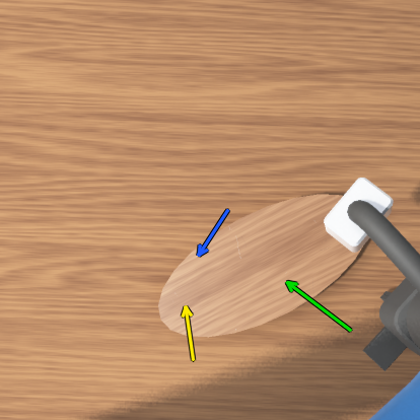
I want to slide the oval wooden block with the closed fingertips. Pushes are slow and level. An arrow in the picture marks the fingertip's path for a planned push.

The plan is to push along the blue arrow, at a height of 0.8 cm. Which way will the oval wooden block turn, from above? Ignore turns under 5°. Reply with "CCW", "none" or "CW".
CCW
